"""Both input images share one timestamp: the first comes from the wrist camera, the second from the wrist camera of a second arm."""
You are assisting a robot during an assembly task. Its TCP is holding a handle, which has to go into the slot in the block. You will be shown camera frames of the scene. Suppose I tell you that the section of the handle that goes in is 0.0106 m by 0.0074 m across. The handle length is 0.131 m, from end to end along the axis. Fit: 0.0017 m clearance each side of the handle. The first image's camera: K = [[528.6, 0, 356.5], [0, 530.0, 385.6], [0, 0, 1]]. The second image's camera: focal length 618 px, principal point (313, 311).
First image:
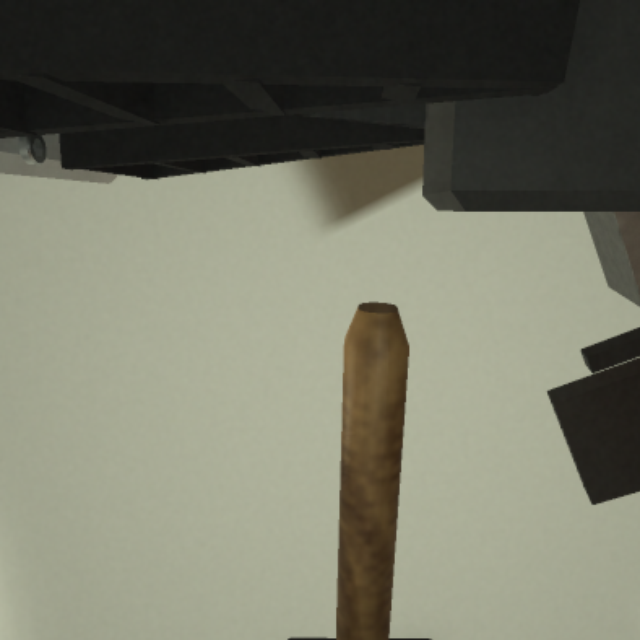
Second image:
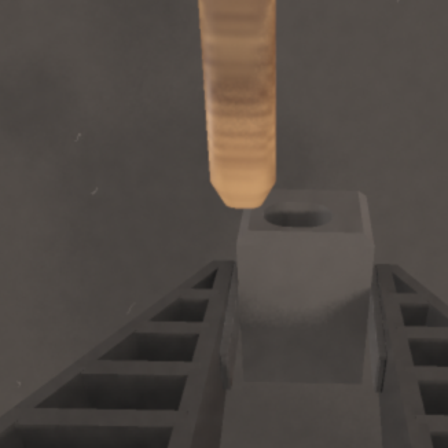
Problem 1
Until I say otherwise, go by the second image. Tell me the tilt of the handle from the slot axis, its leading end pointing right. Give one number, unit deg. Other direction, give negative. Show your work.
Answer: Leading end at (243, 201)
20 mm back along its center line: (239, 80)
If it were straight, that would be at (238, 79)
The difference has a component of 1.6 px right
At about 6.75 px/mm, that's 1.6 / 6.75 = 0.2 mm
Its rear end leans asin(0.2 / 20) = 1° that way, so its leading end points left
=> -1
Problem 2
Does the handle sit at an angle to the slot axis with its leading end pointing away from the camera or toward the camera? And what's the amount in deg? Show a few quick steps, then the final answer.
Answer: If it were straight, the handle would be seen about 64° from end-on
It's seen about 62° from end-on
Its rear end leans 64 - 62 = 2° toward the camera, so its leading end points away from the camera
=> 2 degrees away
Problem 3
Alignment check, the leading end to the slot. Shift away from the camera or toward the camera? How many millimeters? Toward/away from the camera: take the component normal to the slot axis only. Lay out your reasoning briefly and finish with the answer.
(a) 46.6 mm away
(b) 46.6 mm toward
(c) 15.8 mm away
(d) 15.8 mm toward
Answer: The second image: leading end at (243, 201), slot at (297, 214)
The first image: leading end at (378, 307), slot at (510, 211)
Let g be the gap along the axis, d the offset away from the second image's camera, and s the offset to the right in the second image
s ≈ -9.8 mm
In the second image it looks 1.9 mm out along the axis: 0.89 g + 0.45 d + 0.02 s = 1.9
In the first image it looks -13.5 mm across the axis (right is positive): 0.98 d - 0.2 s = -13.5
Solving: g = 10.3 mm, d = -15.8 mm
=> c
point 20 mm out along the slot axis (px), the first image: (496, 367)
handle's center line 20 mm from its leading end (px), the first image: (370, 465)
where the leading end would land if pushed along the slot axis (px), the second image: (246, 254)
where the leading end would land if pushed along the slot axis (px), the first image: (379, 211)
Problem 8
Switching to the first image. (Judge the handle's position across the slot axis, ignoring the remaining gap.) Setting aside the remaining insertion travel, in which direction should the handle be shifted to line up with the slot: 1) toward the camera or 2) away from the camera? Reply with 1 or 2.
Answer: 2
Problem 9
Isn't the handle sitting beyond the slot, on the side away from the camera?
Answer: No
